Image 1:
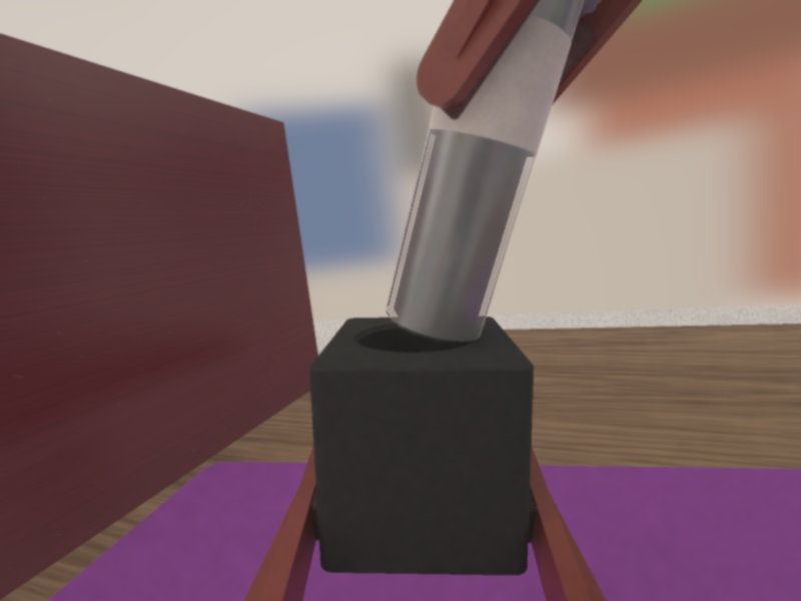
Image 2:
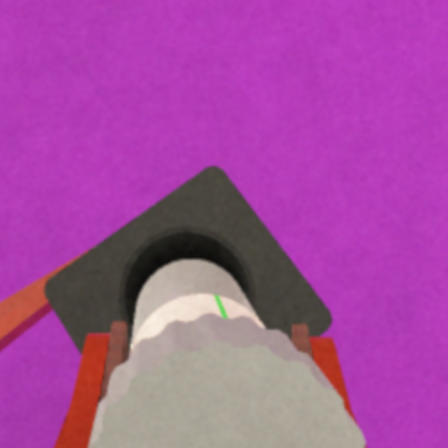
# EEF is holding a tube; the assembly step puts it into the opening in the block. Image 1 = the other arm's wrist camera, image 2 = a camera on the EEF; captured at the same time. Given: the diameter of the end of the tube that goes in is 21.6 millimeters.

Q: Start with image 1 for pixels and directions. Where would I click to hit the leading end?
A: (432, 324)
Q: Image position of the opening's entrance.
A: (414, 335)
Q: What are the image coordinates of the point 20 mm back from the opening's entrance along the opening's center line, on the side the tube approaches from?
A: (413, 246)
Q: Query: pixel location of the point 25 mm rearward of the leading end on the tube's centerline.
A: (462, 213)
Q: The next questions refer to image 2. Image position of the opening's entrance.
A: (186, 294)
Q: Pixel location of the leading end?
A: (191, 315)
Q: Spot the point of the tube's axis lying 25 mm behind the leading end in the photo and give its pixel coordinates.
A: (198, 347)
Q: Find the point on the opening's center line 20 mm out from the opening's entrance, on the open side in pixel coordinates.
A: (183, 283)
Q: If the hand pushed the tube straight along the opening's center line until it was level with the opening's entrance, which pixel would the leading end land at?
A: (191, 316)
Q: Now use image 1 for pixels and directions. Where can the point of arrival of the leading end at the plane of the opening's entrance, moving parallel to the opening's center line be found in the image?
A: (432, 336)
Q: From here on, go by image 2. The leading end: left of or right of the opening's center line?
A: right
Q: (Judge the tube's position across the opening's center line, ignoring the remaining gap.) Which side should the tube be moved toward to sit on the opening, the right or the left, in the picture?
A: left
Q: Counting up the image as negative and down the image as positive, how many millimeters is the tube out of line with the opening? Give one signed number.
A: +4.1 mm
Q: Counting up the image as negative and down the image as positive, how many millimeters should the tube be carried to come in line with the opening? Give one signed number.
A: -4.1 mm
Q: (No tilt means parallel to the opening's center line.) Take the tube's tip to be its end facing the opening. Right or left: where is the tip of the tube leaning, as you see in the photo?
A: left
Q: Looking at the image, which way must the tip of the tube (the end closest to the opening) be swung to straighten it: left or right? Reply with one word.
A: right
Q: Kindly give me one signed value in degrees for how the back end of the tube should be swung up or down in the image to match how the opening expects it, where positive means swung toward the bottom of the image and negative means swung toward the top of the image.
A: -16°
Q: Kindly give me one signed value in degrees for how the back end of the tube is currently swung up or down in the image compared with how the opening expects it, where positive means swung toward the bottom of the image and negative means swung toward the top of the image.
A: +16°
